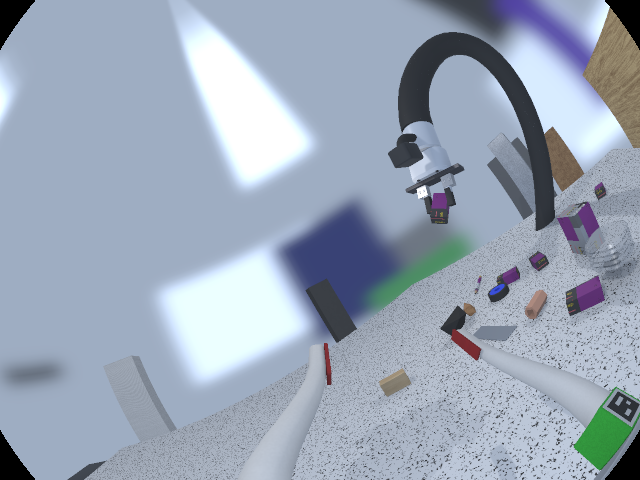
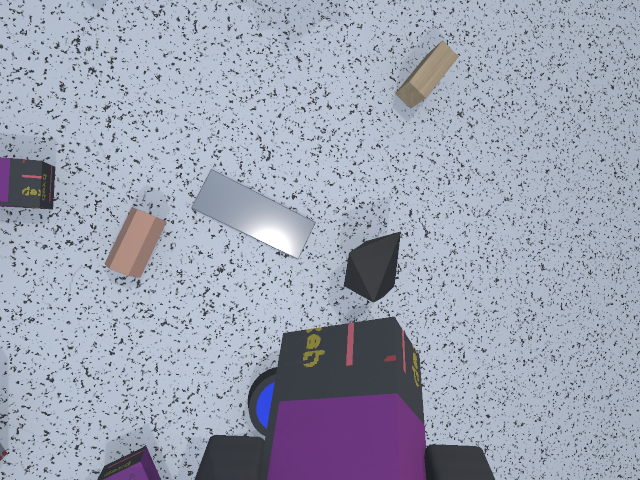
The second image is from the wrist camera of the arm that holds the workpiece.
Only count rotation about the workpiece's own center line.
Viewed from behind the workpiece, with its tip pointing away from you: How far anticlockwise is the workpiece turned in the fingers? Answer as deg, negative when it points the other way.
26

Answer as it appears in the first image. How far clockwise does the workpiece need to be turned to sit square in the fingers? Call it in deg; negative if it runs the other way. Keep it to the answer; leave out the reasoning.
-26

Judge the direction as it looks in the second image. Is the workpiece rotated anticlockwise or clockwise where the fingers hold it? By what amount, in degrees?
anticlockwise, 26°

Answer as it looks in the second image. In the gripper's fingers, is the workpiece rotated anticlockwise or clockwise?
anticlockwise
